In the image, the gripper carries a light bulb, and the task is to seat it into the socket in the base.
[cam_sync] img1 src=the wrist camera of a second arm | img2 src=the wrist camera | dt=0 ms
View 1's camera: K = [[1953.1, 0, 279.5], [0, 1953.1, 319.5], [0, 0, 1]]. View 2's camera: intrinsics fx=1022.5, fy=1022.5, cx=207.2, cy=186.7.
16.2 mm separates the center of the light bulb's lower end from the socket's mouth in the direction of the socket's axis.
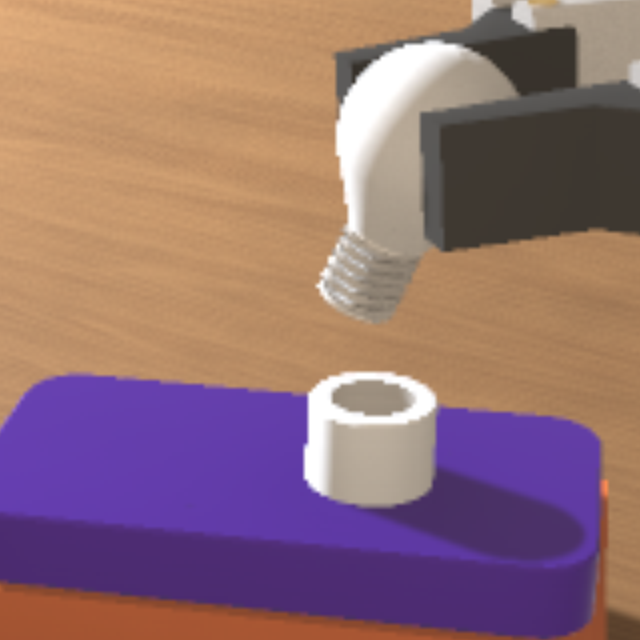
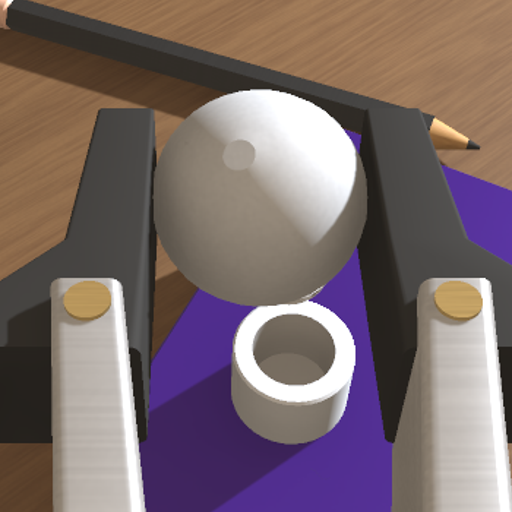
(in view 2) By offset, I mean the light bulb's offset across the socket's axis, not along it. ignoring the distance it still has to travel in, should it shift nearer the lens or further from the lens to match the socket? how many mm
nearer the lens, 4 mm
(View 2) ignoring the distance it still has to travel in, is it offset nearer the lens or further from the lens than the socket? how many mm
further from the lens, 4 mm
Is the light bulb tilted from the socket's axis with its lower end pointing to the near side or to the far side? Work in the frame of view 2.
Far side
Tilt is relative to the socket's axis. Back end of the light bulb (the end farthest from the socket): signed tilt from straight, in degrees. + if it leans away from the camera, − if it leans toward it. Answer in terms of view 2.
-19°
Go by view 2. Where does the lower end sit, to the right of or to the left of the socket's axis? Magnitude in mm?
2 mm left
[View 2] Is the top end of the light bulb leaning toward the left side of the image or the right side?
Left side
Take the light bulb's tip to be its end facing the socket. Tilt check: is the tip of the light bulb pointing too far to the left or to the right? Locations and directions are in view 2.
right
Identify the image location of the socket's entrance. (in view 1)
(373, 397)
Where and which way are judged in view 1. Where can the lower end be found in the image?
(355, 301)
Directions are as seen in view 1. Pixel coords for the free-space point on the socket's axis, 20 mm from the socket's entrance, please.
(379, 270)
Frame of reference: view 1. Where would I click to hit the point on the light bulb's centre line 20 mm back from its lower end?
(411, 182)
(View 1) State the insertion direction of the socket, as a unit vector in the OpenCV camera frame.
[-0.03, 0.93, 0.38]
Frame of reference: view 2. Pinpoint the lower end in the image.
(291, 266)
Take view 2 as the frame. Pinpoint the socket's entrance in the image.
(293, 348)
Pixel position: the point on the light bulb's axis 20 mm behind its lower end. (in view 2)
(268, 218)
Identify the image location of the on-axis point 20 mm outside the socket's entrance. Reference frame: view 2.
(302, 273)
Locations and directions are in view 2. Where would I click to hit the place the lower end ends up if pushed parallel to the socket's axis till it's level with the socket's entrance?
(284, 326)
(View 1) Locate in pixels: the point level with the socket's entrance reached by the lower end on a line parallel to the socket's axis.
(350, 403)
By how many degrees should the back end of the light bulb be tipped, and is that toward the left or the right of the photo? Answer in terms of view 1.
21°, toward the left.
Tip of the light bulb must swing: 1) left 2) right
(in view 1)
2
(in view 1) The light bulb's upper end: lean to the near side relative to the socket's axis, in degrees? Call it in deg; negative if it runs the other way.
5
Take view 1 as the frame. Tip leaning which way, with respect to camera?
Away from the camera.
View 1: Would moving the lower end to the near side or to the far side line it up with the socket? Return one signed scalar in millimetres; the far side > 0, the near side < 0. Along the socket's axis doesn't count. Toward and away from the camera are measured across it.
3
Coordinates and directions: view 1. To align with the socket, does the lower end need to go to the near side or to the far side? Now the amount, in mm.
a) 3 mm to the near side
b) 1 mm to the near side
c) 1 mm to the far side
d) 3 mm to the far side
d
